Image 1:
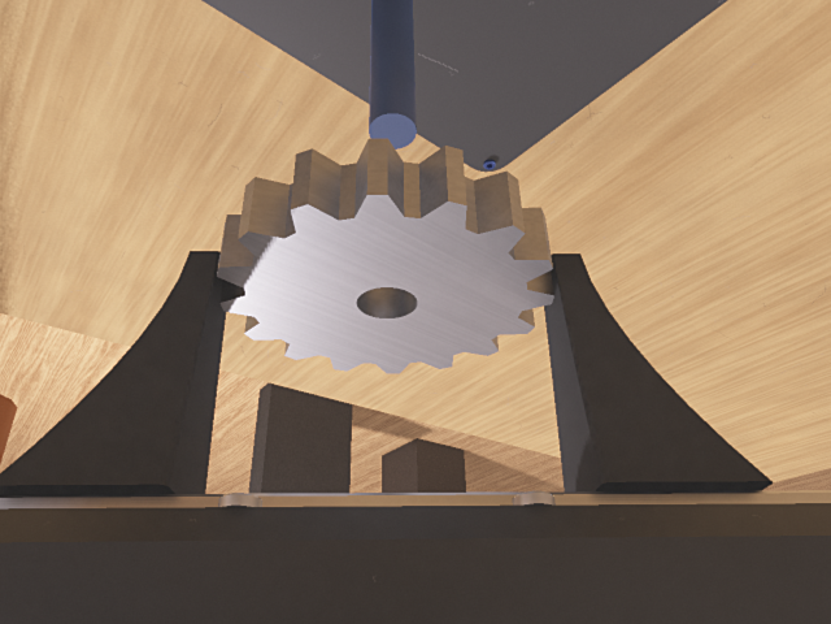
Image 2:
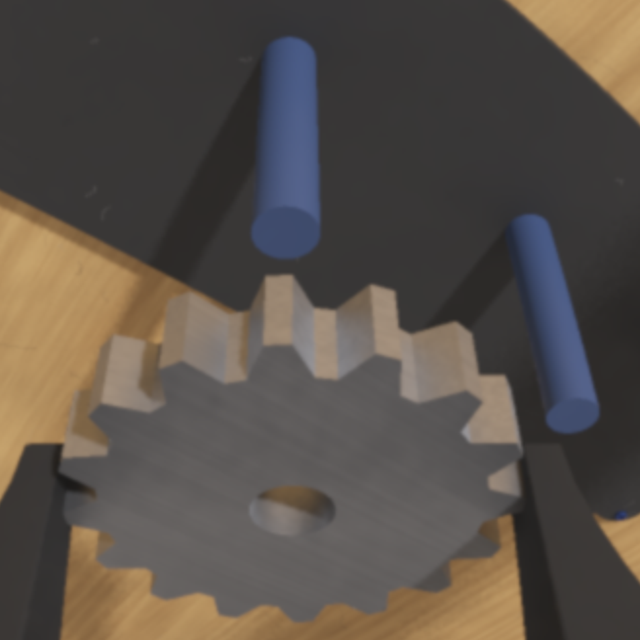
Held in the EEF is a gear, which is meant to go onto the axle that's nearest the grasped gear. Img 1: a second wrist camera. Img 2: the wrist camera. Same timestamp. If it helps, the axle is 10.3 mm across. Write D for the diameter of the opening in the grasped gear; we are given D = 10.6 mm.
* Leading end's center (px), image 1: (387, 254)
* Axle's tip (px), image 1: (392, 132)
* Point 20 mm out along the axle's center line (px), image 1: (393, 203)
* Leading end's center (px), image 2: (292, 444)
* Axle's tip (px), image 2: (285, 233)
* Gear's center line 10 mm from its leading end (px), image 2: (292, 508)
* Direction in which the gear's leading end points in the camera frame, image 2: [-0.02, -0.83, 0.55]
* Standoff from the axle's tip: 36.4 mm
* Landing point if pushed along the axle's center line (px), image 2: (293, 259)
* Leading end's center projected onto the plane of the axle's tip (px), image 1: (387, 112)

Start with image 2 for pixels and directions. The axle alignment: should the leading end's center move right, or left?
Left

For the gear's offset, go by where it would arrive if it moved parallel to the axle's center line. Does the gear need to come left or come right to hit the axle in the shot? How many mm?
Left, 1.2 mm

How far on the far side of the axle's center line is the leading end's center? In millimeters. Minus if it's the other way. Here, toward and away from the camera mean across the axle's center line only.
5.3

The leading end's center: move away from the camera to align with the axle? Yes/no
No

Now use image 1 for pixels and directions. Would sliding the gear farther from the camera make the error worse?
No

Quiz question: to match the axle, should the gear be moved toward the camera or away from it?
Away from it

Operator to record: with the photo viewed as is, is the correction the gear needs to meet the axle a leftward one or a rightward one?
Rightward

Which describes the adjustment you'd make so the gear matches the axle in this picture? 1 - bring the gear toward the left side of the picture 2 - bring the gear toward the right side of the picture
2
